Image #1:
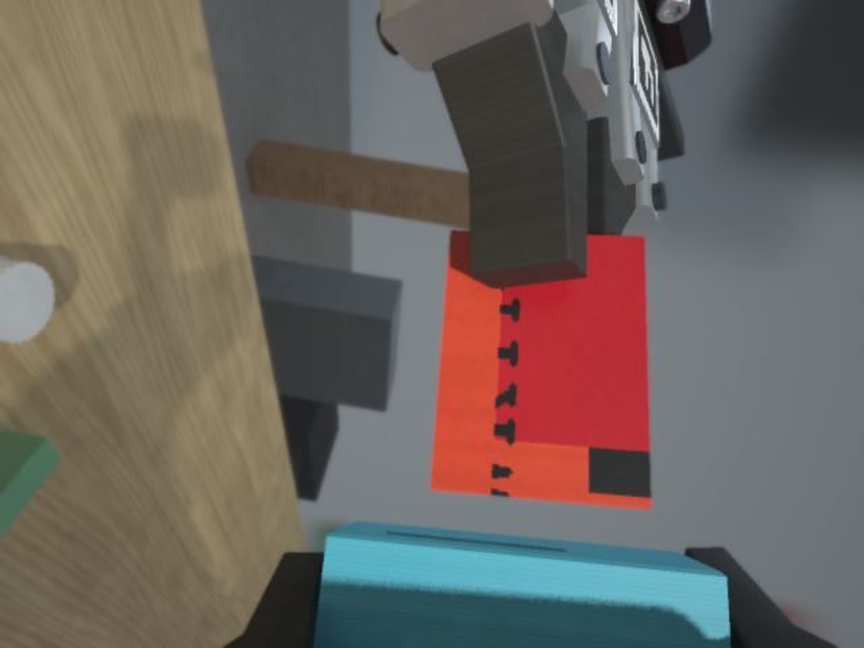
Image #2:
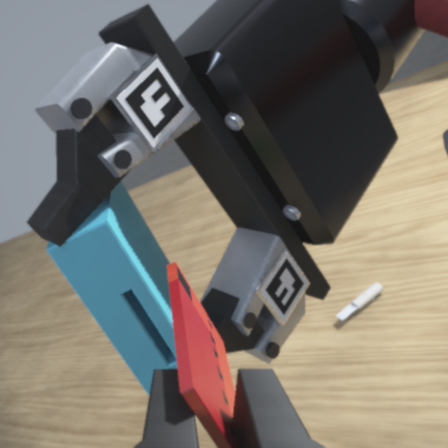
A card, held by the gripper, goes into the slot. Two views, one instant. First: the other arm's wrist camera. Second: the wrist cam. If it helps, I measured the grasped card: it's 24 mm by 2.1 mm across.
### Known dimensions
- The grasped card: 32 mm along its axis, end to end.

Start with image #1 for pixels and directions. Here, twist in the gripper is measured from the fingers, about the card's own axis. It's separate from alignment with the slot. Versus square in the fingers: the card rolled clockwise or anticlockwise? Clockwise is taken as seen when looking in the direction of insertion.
anticlockwise

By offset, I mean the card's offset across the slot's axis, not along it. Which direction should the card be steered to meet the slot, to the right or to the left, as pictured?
It should be steered to the left.

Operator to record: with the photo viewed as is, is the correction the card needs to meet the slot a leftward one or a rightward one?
Leftward

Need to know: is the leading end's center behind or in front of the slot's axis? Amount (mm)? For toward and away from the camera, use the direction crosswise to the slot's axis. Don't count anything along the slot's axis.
14.1 mm in front

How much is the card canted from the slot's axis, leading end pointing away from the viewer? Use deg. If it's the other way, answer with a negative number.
0.0

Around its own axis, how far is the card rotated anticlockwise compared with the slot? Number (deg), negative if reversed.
+0.1

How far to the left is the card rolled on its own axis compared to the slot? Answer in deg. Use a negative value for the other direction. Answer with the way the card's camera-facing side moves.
-0.1
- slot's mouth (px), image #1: (472, 541)
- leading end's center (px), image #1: (537, 499)
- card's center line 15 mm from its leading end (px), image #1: (541, 367)
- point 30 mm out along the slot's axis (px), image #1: (484, 329)
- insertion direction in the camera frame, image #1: [-0.08, 0.96, -0.25]
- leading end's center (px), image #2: (195, 304)
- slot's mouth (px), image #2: (151, 329)
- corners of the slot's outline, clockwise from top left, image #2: (122, 294), (131, 290), (177, 361), (168, 365)
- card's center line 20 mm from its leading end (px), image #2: (209, 378)
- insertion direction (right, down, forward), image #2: [-0.01, -0.37, 0.93]
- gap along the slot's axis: 7.0 mm
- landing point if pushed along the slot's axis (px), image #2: (192, 284)
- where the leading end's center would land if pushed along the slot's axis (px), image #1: (535, 567)

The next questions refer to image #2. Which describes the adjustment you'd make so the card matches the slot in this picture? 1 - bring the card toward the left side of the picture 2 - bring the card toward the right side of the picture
1

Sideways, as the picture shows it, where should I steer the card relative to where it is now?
Further left
